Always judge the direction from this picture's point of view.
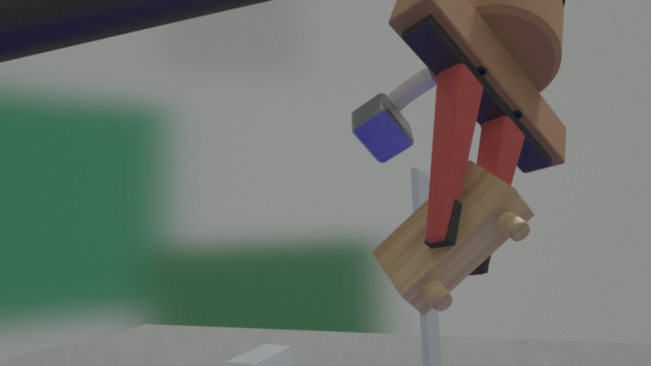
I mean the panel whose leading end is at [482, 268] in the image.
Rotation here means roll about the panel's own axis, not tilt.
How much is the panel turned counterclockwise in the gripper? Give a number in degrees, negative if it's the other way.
-4.6
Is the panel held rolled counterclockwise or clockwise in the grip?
Clockwise
